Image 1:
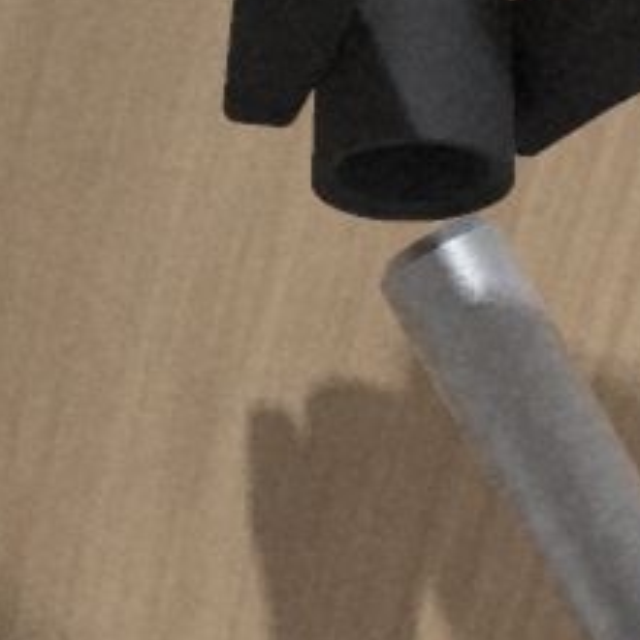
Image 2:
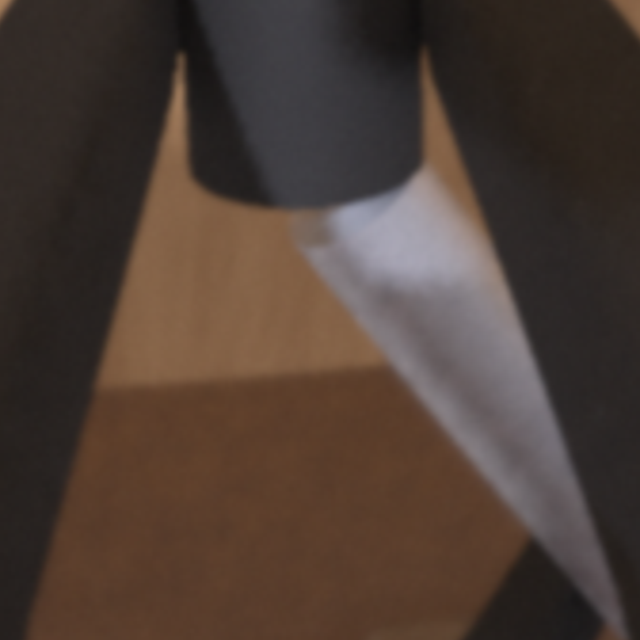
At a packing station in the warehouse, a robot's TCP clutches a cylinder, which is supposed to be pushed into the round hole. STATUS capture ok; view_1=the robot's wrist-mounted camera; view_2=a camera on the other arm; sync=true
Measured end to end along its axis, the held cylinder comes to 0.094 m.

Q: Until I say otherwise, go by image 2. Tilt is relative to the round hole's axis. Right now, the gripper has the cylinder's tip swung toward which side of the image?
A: Left

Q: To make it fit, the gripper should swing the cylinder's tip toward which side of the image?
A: Right

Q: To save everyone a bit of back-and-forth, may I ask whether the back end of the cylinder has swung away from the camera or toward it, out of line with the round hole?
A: Away

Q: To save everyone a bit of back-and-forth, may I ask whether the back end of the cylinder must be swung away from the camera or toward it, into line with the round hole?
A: Toward

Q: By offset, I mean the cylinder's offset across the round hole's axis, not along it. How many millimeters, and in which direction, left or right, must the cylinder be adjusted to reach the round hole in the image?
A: 3.5 mm, left

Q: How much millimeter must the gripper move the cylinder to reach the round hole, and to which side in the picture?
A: 3.5 mm to the left

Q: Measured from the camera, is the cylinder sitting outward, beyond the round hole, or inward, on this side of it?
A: Outward

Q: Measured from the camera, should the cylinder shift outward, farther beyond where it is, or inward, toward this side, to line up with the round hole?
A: Inward

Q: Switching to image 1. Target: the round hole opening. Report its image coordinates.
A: (413, 183)

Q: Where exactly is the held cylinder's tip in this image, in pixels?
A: (429, 240)

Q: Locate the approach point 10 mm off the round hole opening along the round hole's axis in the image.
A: (413, 266)

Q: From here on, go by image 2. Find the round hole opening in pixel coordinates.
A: (306, 159)

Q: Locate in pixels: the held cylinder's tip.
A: (343, 178)

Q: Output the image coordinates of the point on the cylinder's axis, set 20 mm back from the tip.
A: (449, 315)

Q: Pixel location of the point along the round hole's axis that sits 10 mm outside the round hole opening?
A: (310, 252)

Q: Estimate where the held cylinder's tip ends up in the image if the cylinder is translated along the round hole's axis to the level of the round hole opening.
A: (341, 136)

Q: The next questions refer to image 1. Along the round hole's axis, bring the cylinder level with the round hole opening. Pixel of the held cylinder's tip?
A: (429, 204)

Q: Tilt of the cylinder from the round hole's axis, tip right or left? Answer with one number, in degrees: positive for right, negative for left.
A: -29

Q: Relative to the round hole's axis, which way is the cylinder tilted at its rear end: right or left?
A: right
